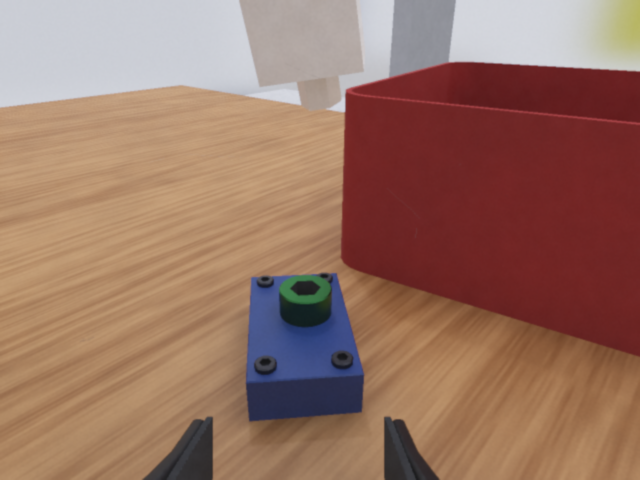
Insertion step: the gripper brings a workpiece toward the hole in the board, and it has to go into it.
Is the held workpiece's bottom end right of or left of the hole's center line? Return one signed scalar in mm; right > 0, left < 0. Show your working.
Leading end at (321, 103), hole at (305, 287)
Gap along the axis ≈ 62.5 mm
Pushed straight in, it lands at (320, 319)
Its miss has a component of 14.7 px right
Scale that way ≈ 3.19 px/mm
Offset = 14.7 / 3.19 = 4.6 mm
Final answer: +4.6

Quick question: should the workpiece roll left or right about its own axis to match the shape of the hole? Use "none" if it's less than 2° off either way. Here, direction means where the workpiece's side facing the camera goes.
right

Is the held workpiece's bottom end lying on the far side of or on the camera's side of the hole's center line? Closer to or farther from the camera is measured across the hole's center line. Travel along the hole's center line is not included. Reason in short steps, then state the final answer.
Leading end at (321, 103), hole at (305, 287)
Gap along the axis ≈ 62.5 mm
Pushed straight in, it lands at (320, 319)
Its miss has a component of 32.0 px towards the camera
Scale that way ≈ 1.8 px/mm
Offset = 32.0 / 1.8 = 17.8 mm
Final answer: camera's side

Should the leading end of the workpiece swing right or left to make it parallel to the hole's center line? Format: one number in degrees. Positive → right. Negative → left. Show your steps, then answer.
Leading end at (321, 103)
10 mm back along its center line: (314, 60)
If it were straight, that would be at (321, 58)
The difference has a component of 7.6 px left
At about 4.42 px/mm, that's 7.6 / 4.42 = 1.7 mm
Its back end leans asin(1.7 / 10) = 10° that way, so its leading end points right
Final answer: -10

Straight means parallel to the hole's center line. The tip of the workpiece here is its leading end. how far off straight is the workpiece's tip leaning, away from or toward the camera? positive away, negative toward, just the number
+7°

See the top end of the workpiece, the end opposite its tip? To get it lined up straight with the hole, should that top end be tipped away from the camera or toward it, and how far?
Away from the camera, 7 degrees.

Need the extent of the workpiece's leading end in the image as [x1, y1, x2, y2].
[303, 97, 339, 110]

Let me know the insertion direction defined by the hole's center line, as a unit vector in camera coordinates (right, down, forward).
[0.00, 0.90, 0.44]

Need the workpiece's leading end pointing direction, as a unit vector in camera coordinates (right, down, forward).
[0.17, 0.82, 0.55]
